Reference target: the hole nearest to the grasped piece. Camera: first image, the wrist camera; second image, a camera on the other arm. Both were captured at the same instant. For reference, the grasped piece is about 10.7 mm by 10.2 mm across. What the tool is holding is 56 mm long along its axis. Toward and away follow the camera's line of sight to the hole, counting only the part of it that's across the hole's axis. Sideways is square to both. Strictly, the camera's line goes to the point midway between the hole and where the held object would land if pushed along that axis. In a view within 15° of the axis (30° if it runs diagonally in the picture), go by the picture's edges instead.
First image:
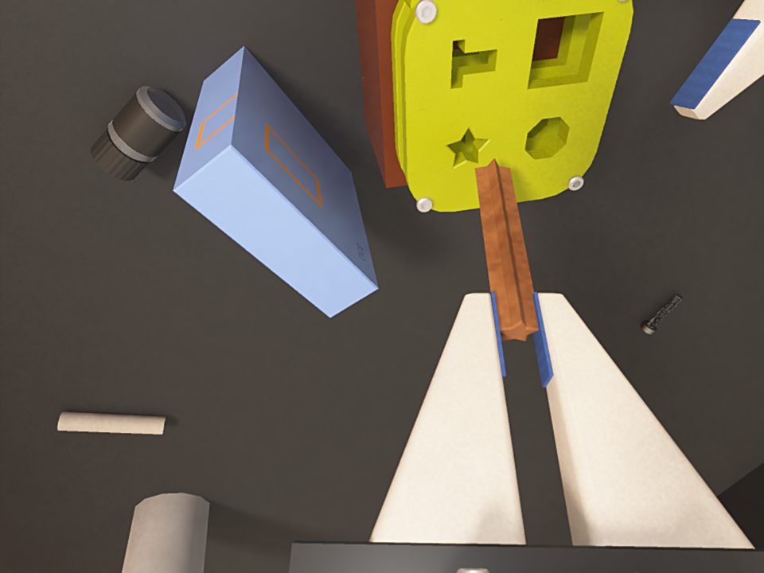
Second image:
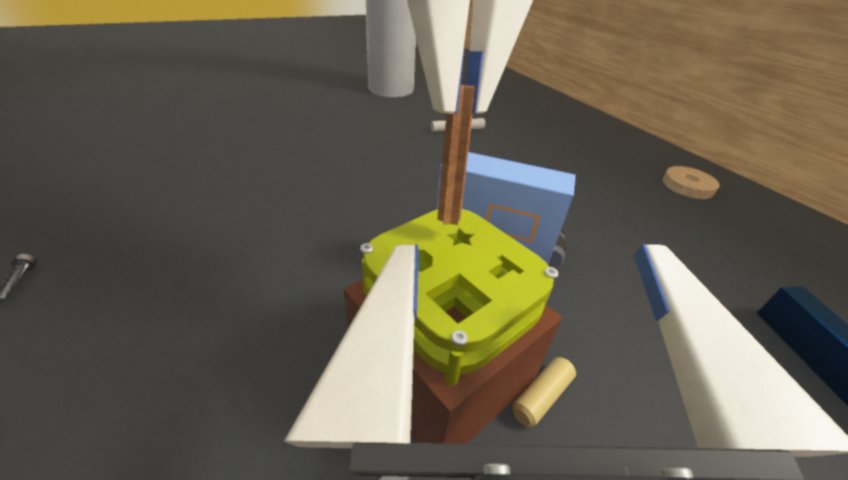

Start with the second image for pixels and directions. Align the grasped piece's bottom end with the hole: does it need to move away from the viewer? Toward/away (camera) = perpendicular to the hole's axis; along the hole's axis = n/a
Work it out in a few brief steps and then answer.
The second image: tip at [449, 221], hole at [460, 236]
The first image: tip at [491, 171], hole at [467, 149]
Let g be the gap along the axis, d the offset away from the second image's camera, and s the offset to the right in the second image
s ≈ -5.9 mm
In the second image it looks 5.9 mm out along the axis: 0.78 g + 0.63 d + 0.01 s = 5.9
In the first image it looks 2.5 mm across the axis (right is positive): -0.98 d - 0.19 s = 2.5
Solving: g = 8.8 mm, d = -1.4 mm
Final answer: Yes
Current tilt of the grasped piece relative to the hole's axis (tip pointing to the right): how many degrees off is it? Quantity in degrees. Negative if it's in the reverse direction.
1
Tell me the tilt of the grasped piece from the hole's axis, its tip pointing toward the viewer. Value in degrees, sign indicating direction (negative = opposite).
16
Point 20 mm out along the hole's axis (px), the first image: [488, 182]
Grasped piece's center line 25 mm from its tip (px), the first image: [501, 233]
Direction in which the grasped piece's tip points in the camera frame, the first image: [0.02, -0.83, 0.56]
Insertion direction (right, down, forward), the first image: [-0.16, -0.68, 0.72]
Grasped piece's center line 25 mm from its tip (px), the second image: [454, 166]
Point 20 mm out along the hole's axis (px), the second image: [465, 200]
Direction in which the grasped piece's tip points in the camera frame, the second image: [-0.07, 0.92, 0.40]
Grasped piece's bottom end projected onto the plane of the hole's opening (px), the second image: [447, 237]
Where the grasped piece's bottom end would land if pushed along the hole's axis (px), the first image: [482, 157]
